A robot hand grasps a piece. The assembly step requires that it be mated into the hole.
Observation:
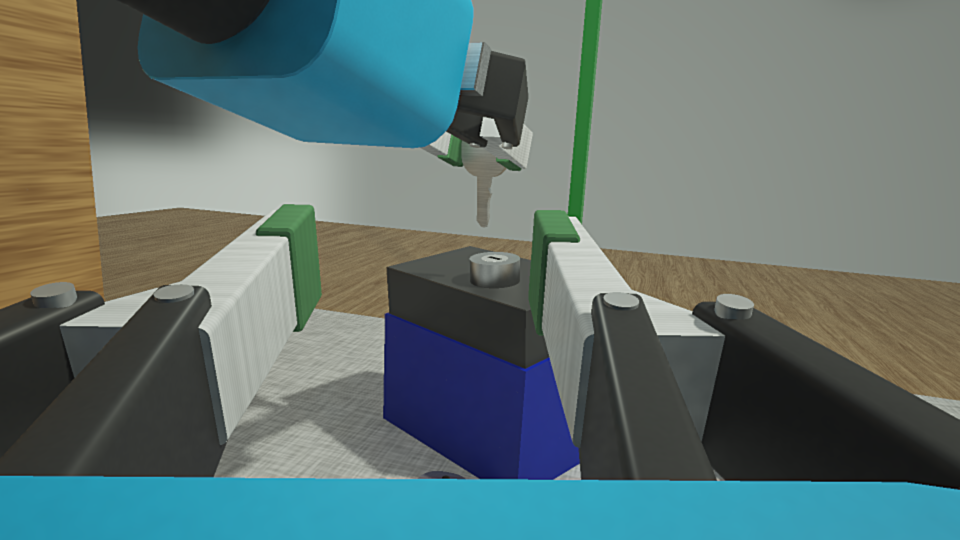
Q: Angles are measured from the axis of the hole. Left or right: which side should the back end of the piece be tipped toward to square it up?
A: Left
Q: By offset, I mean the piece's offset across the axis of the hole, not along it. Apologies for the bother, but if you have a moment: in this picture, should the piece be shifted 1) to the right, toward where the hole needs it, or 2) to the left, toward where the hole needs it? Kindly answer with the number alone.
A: 1
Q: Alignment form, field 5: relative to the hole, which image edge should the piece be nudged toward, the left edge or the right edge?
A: Right edge
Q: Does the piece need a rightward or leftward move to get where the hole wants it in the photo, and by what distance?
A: Rightward, 5.2 mm
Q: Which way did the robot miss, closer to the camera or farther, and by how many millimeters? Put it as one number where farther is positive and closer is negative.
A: +5.5 mm
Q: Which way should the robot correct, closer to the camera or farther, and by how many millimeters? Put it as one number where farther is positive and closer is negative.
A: -5.5 mm
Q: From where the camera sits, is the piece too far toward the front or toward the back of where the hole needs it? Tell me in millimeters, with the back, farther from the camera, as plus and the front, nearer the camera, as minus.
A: +5.5 mm
